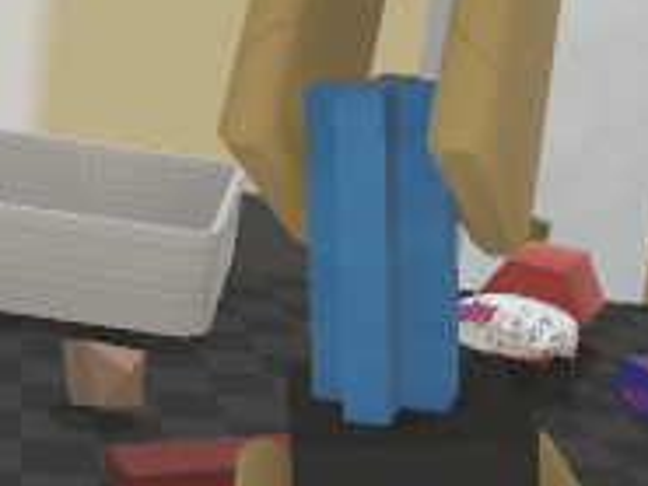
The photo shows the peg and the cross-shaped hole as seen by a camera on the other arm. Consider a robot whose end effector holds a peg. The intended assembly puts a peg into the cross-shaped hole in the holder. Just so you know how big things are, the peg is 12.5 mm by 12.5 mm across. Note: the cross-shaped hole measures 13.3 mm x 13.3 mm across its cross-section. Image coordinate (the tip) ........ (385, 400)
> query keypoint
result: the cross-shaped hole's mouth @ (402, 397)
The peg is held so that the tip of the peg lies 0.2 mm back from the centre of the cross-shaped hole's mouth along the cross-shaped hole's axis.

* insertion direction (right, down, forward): [0.04, 0.97, 0.23]
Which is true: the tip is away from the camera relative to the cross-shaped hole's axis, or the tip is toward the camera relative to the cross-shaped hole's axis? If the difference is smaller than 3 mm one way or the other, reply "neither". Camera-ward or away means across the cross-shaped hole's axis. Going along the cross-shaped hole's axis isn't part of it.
neither
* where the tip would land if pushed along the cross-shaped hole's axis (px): (385, 402)
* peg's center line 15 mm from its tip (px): (382, 241)
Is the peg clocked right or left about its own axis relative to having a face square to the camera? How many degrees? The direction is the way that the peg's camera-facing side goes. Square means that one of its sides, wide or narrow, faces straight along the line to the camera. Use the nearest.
16° left
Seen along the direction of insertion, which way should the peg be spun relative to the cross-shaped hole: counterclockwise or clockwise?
It should be spun counterclockwise.
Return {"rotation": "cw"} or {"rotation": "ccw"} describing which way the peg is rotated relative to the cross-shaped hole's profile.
{"rotation": "cw"}
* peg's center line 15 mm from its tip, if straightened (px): (381, 241)
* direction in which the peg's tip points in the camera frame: [0.04, 0.97, 0.23]
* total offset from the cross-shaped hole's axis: 1.9 mm
